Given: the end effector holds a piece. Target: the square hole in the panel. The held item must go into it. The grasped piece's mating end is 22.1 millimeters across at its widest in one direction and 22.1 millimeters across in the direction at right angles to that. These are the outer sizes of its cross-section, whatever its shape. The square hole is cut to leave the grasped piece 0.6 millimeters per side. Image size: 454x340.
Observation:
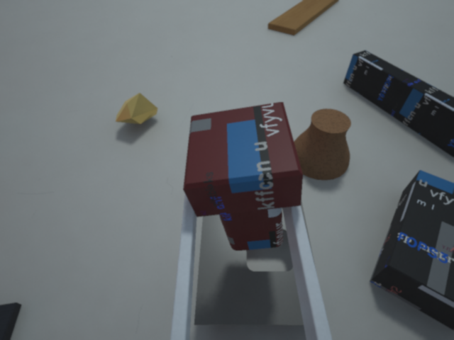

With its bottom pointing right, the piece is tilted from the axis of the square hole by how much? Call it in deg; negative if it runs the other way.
8
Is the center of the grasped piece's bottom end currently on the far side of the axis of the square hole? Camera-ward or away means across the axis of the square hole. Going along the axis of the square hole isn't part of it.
no
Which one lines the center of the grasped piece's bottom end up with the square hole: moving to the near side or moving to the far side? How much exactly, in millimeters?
far side, 3.6 mm
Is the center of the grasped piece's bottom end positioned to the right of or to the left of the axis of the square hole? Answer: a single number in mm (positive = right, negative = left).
-8.2
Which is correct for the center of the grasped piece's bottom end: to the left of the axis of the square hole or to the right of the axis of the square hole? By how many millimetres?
left, 8.2 mm
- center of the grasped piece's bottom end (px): (254, 225)
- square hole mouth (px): (268, 248)
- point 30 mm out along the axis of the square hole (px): (274, 219)
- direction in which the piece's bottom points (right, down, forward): [0.17, 0.64, 0.75]
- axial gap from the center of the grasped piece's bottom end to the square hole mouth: 28.5 mm
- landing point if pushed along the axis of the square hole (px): (251, 252)
